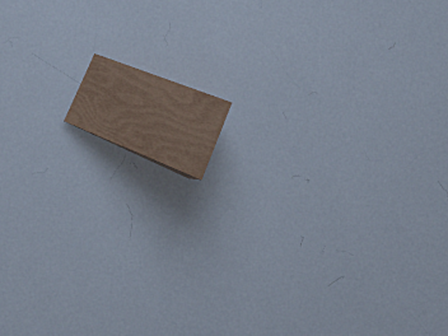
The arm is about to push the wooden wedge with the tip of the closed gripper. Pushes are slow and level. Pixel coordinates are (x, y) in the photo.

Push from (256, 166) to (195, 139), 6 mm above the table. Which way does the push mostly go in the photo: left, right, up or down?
left

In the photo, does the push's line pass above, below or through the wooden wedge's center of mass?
Through it

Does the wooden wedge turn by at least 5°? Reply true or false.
false
